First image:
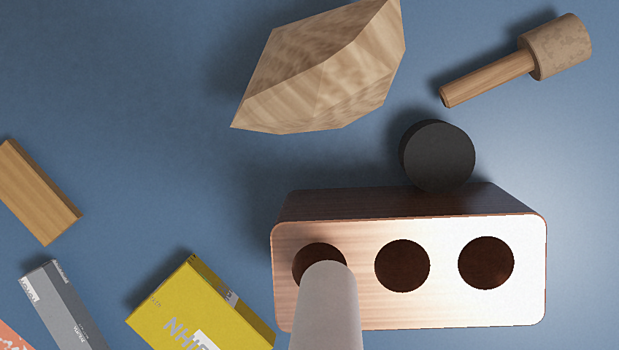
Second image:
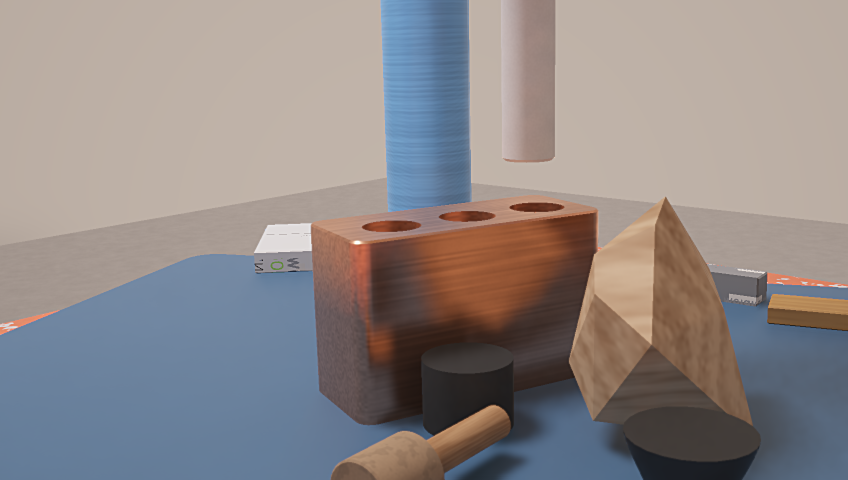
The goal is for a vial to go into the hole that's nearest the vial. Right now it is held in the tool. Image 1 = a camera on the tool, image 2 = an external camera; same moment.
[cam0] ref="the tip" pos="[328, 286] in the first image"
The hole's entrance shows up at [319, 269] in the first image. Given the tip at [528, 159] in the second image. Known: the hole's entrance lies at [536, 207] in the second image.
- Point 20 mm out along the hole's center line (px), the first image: [317, 290]
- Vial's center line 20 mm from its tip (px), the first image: [327, 312]
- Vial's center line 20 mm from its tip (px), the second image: [528, 99]
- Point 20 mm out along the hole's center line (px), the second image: [536, 148]
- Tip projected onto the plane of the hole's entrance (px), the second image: [528, 208]
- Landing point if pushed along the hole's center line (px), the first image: [329, 269]
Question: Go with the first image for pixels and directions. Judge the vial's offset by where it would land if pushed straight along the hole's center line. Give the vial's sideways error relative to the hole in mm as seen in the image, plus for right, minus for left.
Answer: +3 mm
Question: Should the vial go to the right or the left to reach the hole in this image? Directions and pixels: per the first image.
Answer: The left
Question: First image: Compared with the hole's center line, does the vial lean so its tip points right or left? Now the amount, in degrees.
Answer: 0 degrees
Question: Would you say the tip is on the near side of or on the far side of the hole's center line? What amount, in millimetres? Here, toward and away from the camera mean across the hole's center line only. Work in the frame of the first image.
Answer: 0 mm
